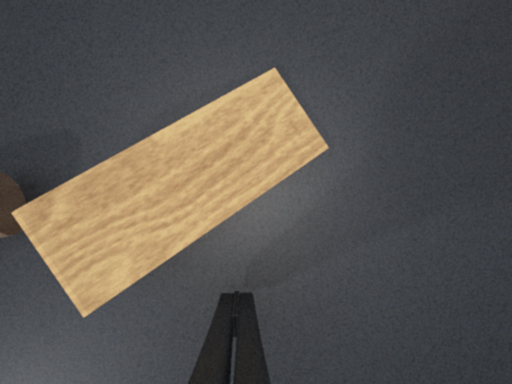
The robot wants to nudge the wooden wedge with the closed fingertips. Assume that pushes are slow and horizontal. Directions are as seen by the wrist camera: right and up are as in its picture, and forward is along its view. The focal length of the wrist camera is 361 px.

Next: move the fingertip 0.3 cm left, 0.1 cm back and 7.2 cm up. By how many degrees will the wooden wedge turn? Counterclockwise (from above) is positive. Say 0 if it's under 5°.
31
